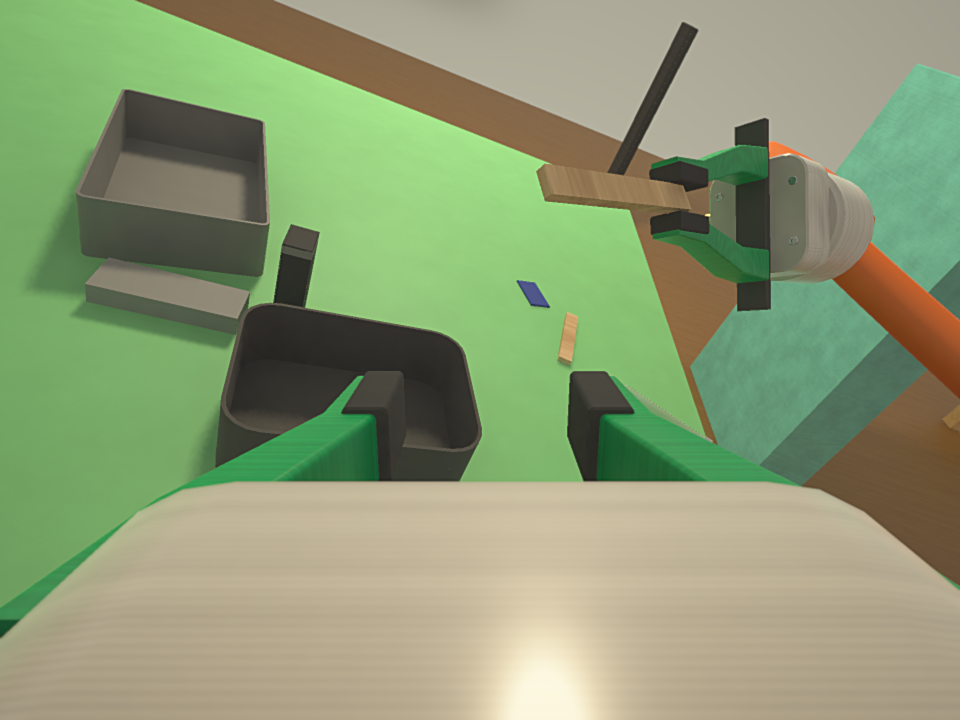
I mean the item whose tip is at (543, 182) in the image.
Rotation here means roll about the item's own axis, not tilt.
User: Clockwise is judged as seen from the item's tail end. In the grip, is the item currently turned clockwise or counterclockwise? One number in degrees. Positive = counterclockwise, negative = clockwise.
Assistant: -18.1

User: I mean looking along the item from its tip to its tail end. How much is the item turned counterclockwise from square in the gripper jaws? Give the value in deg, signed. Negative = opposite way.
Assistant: 18.1

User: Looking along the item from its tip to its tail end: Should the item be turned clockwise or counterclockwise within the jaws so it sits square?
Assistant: Clockwise

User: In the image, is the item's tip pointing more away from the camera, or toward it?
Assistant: Toward

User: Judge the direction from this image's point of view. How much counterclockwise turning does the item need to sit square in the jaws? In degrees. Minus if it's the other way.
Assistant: -18.1
